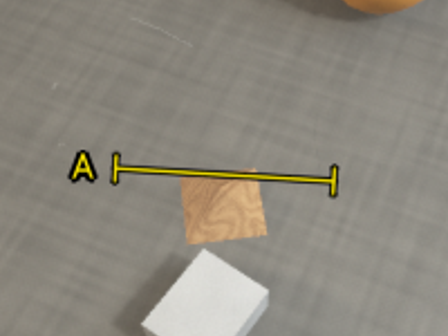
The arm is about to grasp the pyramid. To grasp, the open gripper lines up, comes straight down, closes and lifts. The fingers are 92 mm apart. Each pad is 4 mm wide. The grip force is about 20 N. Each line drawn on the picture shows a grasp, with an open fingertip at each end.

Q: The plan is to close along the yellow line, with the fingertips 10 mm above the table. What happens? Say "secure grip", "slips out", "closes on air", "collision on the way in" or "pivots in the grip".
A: closes on air
